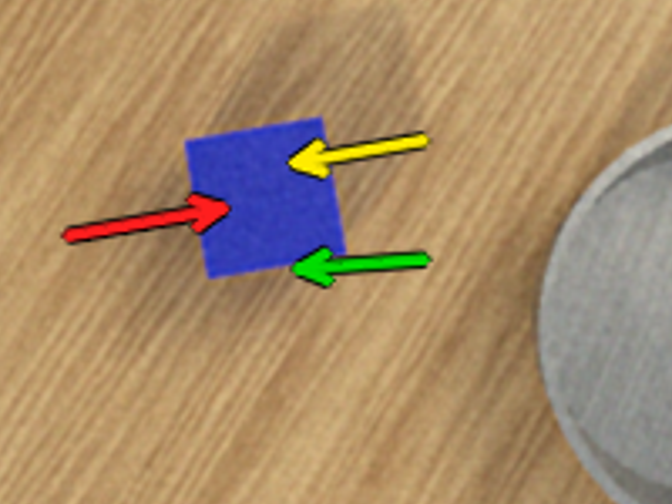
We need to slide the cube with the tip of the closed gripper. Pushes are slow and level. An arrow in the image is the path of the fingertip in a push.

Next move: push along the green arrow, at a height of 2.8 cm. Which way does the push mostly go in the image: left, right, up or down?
left

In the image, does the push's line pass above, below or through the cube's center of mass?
Below it

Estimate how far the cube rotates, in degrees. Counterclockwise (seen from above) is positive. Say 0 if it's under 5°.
-35
